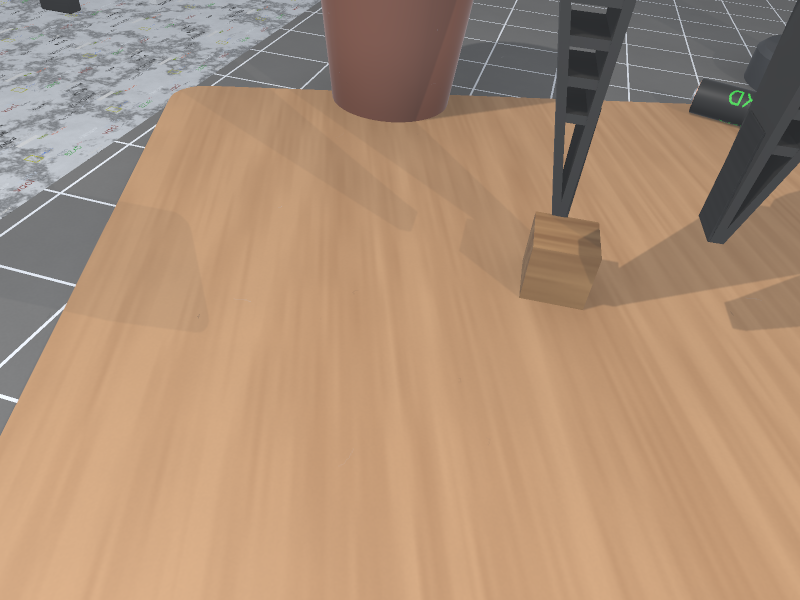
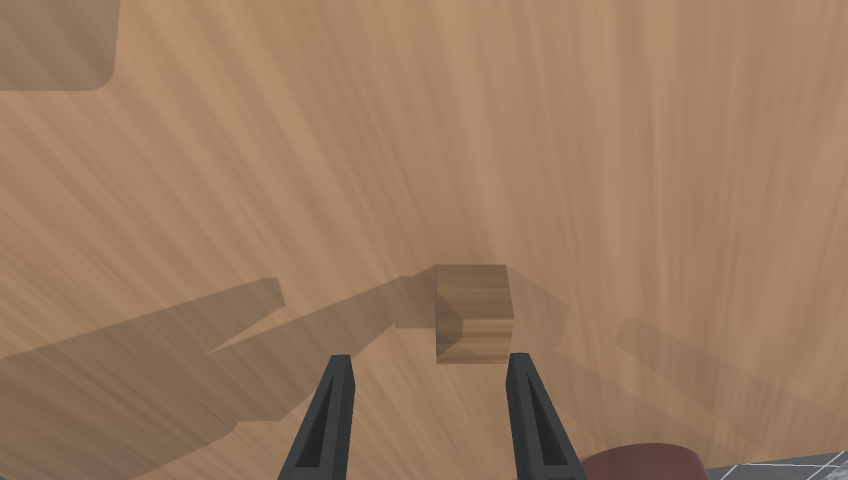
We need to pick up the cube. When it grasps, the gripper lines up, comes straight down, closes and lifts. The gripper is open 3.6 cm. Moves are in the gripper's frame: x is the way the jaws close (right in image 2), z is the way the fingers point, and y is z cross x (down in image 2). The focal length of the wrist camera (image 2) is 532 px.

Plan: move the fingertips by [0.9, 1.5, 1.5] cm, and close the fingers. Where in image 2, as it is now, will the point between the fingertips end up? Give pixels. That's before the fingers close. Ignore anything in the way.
[461, 353]

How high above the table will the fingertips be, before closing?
2.6 cm

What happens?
The fingers miss it, and close on air.

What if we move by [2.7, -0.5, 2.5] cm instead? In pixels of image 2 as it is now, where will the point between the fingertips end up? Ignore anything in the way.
[533, 275]

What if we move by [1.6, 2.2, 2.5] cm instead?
[485, 339]

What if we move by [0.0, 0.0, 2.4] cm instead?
[429, 292]

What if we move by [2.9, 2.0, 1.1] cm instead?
[535, 376]
